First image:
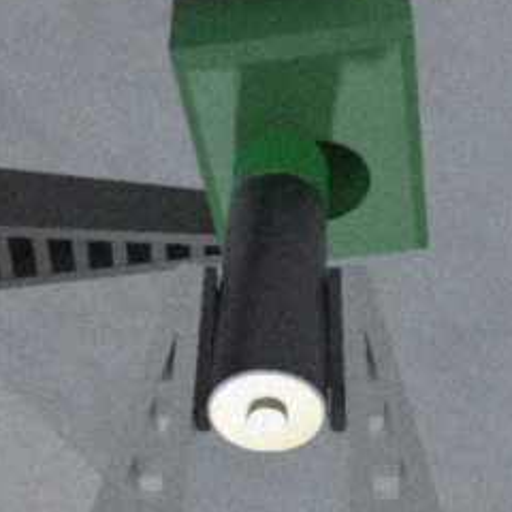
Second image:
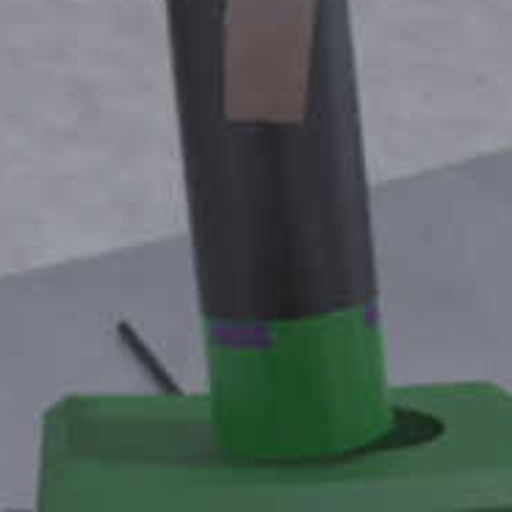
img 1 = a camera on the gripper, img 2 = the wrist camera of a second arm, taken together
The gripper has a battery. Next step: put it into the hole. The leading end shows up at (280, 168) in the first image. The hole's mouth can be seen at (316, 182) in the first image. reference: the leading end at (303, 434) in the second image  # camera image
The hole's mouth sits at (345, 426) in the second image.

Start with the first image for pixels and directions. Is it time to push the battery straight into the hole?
No. Tilt the battery's tail end 2° right and 6° farther from the camera, pivoting on its leading end. Shift the battery 5.5 mm right and 4.0 mm farther from the camera. Then guide it straight in.
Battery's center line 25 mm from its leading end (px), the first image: (274, 275)
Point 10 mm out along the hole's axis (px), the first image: (319, 227)
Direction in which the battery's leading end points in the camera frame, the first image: [0.02, -0.65, 0.76]
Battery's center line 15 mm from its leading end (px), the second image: (283, 254)
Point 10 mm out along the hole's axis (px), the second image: (346, 312)
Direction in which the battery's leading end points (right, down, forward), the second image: [0.10, 0.99, -0.04]
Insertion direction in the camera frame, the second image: [0.00, 1.00, -0.09]
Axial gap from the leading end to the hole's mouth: 0.9 mm
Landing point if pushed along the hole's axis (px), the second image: (303, 444)
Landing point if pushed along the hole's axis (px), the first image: (280, 164)
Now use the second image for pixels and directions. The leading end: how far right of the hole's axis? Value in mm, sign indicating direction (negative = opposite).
-3.5
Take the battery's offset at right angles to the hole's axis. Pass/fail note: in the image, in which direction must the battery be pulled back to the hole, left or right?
Right
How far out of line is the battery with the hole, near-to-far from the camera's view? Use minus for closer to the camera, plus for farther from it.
-5.8 mm
